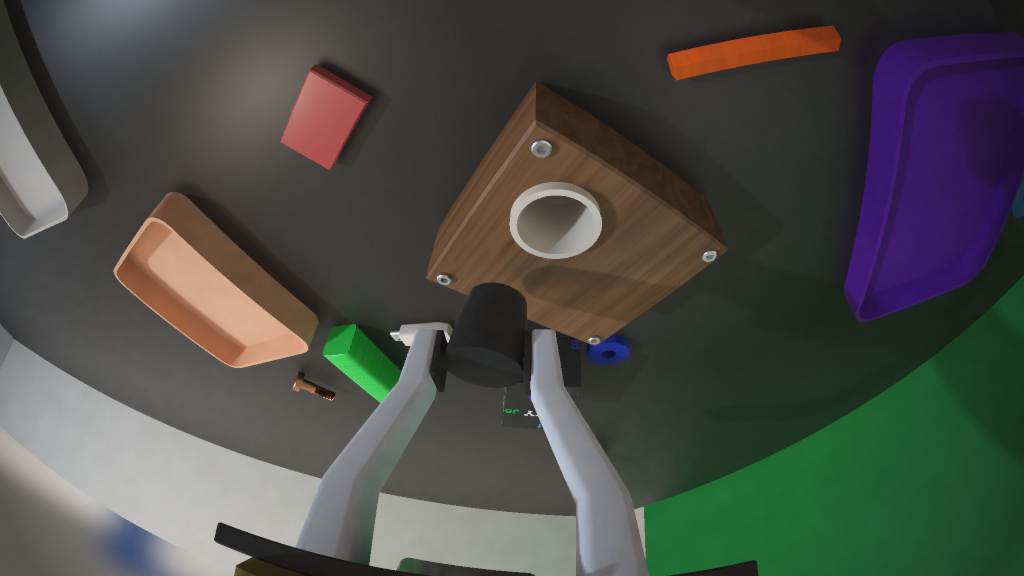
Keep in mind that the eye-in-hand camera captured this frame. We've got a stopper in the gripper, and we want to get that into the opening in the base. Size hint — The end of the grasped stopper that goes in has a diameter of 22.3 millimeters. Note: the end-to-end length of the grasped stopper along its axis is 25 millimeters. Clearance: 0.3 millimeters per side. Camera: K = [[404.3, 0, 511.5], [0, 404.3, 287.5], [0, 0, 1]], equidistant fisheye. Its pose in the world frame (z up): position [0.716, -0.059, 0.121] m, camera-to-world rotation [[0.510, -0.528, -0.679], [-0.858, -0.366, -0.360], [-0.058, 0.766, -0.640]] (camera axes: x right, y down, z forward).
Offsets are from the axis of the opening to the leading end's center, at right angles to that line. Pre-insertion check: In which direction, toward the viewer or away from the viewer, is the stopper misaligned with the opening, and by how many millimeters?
Away from the viewer, 25 mm
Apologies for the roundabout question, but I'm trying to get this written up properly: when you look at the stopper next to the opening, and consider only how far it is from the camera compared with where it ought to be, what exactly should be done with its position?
Move it closer to the camera
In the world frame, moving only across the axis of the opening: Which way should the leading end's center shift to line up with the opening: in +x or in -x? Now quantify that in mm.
+x, 30 mm
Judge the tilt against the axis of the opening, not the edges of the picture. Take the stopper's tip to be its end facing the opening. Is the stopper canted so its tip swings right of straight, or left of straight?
Right
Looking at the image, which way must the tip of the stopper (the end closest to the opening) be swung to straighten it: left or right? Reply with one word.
left
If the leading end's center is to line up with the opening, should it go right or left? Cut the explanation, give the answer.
right
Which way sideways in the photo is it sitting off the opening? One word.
left
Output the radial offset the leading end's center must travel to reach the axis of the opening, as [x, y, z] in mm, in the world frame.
[30.2, -1.7, 0.0]
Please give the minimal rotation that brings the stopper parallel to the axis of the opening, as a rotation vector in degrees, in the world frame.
[5, 3, 0]
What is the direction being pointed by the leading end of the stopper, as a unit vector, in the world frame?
[0.05, -0.09, -1.00]
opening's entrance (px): [555, 226]
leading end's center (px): [497, 302]
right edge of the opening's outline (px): [594, 229]
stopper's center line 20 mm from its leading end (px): [485, 355]
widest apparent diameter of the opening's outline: 78 px
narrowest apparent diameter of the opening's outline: 59 px
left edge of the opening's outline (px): [516, 224]
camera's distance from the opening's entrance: 11.8 cm
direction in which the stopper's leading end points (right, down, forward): [0.15, -0.75, 0.64]
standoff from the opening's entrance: 9 mm
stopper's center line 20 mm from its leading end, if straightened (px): [492, 355]
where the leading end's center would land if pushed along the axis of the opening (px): [499, 280]
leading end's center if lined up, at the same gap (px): [556, 248]
